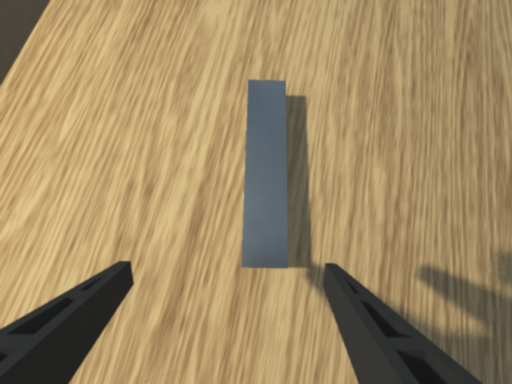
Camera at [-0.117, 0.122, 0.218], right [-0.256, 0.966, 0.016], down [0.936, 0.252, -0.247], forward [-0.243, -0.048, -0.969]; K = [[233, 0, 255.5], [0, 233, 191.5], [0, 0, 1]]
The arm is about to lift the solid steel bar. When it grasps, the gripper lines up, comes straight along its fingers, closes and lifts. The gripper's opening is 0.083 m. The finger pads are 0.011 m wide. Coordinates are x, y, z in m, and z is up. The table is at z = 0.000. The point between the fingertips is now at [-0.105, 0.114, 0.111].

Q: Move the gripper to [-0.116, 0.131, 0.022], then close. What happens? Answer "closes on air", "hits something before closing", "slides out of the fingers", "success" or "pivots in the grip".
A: pivots in the grip

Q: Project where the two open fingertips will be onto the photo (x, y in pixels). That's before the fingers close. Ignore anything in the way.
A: [211, 255] and [313, 256]

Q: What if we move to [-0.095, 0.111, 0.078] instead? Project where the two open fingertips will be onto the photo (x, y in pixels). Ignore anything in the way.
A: [149, 283] and [297, 285]

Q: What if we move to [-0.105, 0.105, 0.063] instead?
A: [156, 262] and [288, 263]
